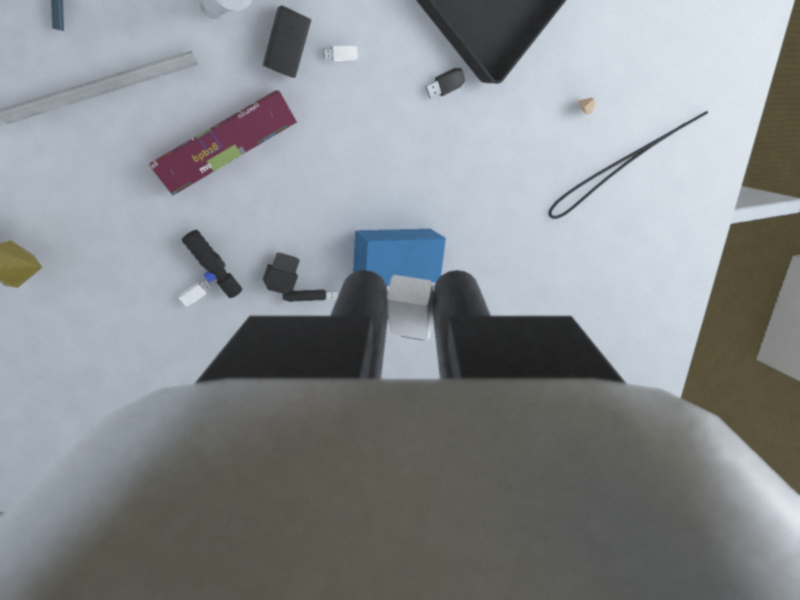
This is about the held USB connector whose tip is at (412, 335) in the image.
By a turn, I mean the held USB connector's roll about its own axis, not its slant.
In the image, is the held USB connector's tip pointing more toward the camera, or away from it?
away
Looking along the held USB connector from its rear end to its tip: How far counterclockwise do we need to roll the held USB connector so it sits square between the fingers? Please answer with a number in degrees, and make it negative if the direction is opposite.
11.1
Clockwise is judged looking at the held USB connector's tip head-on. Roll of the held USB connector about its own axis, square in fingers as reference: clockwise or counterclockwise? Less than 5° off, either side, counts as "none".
counterclockwise
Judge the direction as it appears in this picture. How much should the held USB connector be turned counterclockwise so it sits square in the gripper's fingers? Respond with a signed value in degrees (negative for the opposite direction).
11.1
